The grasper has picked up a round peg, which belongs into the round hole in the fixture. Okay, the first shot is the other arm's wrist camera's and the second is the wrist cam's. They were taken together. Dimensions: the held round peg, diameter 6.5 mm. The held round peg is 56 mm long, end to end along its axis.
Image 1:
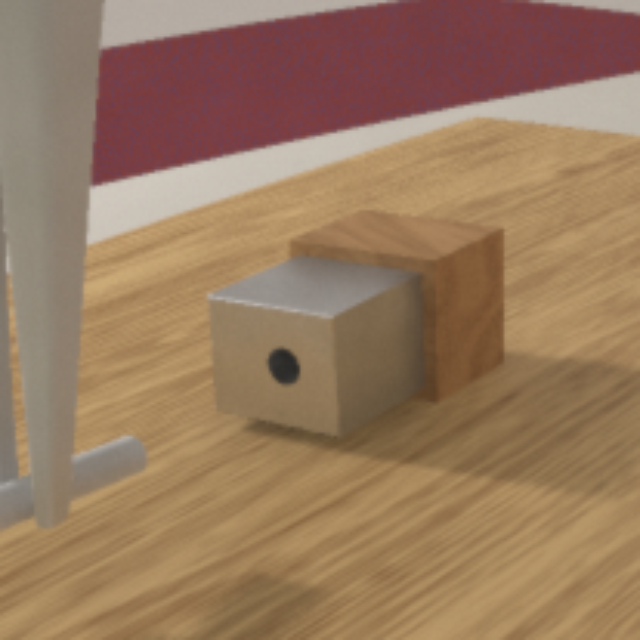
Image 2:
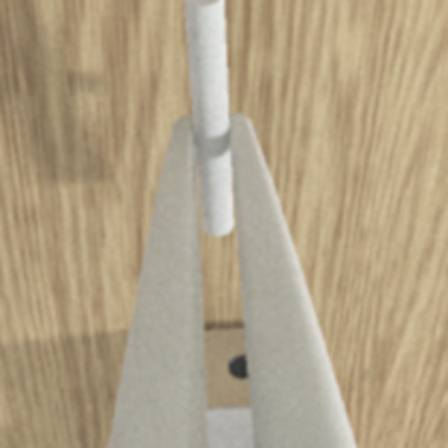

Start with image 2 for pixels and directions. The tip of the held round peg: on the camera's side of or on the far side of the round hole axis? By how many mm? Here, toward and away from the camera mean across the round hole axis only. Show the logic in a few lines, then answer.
Image 2: tip at (217, 224), round hole at (242, 366)
Image 1: tip at (132, 454), round hole at (283, 366)
Let g be the gap along the axis, d the offset away from image 2's camera, and s the offset to the right in image 2
s ≈ -4.4 mm
In image 2 it looks 28.8 mm out along the axis: 0.61 g + 0.79 d + 0.01 s = 28.8
In image 1 it looks 1.5 mm across the axis (down is positive): 0.87 d - 0.5 s = 1.5
Solving: g = 48.3 mm, d = -0.8 mm
Final answer: Camera's side, 0.8 mm
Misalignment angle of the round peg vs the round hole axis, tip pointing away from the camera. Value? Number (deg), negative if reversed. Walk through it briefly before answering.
Tip at (217, 224)
50 mm back along its center line: (205, 25)
If it were straight, that would be at (207, 11)
The difference has a component of 13.3 px towards the camera
At about 3.02 px/mm, that's 13.3 / 3.02 = 4.4 mm
Its back end leans asin(4.4 / 50) = 5° that way, so its tip points away from the camera
Final answer: 5
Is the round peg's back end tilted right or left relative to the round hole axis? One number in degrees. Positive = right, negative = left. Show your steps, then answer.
Tip at (217, 224)
50 mm back along its center line: (205, 25)
If it were straight, that would be at (207, 11)
The difference has a component of 2.3 px left
At about 5.98 px/mm, that's 2.3 / 5.98 = 0.4 mm
Its back end leans asin(0.4 / 50) = 0° that way
Final answer: 0
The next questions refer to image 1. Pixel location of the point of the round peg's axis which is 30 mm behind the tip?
(4, 506)
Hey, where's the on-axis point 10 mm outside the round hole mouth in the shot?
(251, 383)
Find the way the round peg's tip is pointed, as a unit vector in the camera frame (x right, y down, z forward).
[0.59, -0.30, 0.75]
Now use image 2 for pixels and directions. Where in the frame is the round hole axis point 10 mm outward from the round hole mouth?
(242, 340)
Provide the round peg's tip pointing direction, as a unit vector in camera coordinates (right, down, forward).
[-0.05, 0.72, 0.69]
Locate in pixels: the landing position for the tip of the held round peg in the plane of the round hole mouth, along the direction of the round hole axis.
(224, 370)
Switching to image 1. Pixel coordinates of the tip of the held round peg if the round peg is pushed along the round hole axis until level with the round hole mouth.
(303, 365)
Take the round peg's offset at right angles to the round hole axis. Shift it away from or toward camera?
Away
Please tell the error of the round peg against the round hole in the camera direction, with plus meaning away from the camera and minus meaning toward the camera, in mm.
-4.2 mm
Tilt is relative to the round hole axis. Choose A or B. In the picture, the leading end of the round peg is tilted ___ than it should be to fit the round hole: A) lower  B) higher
A
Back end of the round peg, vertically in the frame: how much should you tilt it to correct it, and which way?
4°, down
